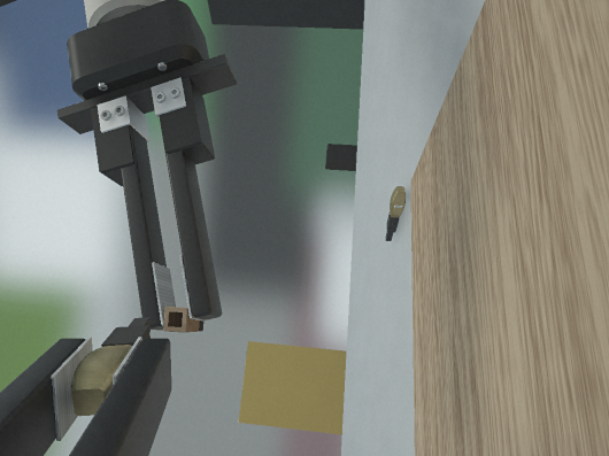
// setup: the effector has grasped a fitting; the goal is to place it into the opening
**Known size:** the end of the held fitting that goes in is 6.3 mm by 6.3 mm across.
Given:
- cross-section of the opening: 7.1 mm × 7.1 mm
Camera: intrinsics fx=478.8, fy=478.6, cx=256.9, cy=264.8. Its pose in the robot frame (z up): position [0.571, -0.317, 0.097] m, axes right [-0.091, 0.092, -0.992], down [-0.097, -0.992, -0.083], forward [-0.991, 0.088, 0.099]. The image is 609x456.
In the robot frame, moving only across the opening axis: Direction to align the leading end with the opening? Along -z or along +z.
-z
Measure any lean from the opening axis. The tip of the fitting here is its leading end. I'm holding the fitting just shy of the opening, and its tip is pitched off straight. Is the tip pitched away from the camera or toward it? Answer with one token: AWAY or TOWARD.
AWAY
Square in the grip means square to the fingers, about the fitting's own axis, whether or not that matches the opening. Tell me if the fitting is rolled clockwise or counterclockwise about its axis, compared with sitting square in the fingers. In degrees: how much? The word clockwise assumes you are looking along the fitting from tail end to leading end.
3 deg counterclockwise
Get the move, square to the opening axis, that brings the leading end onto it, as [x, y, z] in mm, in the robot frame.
[0.5, 2.4, -3.7]
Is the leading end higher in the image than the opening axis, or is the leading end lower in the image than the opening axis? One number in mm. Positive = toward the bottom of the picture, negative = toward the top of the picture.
2
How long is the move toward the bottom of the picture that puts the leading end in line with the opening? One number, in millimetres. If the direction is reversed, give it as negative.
-2
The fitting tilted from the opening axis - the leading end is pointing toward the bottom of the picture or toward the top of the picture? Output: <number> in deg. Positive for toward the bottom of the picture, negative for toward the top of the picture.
-18
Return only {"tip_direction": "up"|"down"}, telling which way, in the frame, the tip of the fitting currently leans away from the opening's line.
{"tip_direction": "up"}
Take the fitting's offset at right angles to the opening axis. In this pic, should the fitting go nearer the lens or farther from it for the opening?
Nearer
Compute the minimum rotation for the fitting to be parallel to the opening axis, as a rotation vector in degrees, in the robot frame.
[-2, -16, 16]
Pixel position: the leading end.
(142, 324)
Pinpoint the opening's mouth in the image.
(175, 319)
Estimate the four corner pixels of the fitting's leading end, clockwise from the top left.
(134, 317), (149, 317), (150, 331), (136, 331)
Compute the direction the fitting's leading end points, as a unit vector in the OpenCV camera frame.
[-0.02, -0.19, 0.98]
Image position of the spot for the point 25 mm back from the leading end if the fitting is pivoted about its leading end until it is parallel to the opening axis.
(112, 325)
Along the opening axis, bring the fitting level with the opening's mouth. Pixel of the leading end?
(167, 323)
